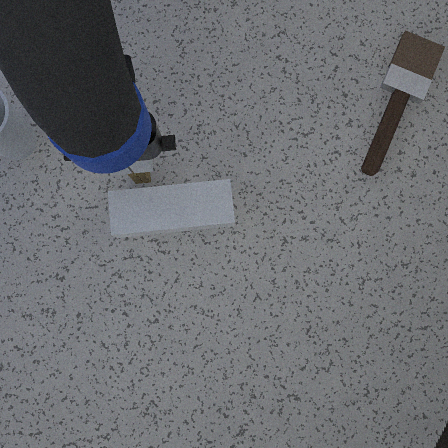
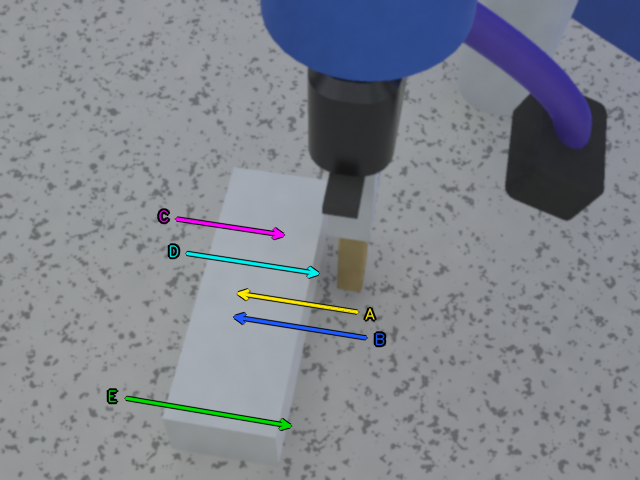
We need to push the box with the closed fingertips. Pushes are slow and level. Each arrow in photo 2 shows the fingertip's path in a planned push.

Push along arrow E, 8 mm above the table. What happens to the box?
It slides, and turns counterclockwise by about 35° (seen from above).

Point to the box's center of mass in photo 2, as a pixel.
[254, 308]
